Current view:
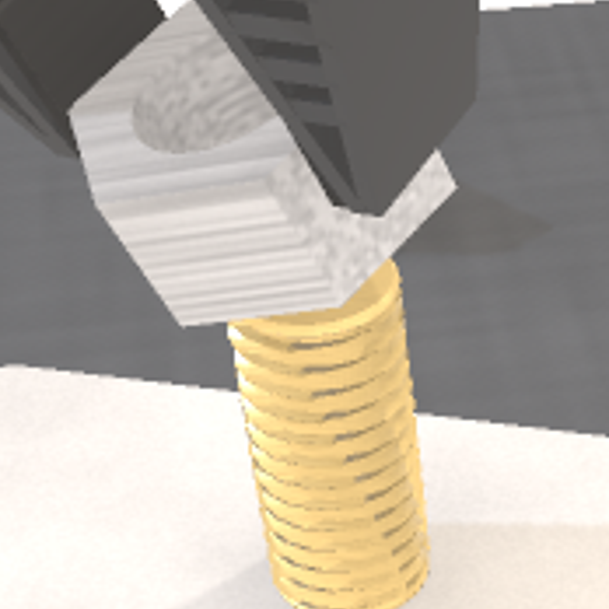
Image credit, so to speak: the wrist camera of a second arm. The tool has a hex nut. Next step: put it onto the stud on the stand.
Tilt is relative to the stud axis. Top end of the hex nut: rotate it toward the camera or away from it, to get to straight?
Away
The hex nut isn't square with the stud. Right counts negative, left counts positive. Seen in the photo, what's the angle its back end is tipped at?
19°
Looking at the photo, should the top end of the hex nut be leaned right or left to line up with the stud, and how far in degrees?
Right, 19°
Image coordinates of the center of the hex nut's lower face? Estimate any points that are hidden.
[300, 211]
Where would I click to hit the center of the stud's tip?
[310, 278]
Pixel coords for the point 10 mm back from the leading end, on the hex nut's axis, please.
[257, 138]
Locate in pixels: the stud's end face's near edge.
[317, 324]
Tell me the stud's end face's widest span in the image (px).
167
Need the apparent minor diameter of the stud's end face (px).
90
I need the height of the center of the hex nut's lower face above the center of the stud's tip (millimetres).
8.4
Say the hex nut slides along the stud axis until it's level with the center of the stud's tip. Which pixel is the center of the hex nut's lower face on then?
[310, 278]
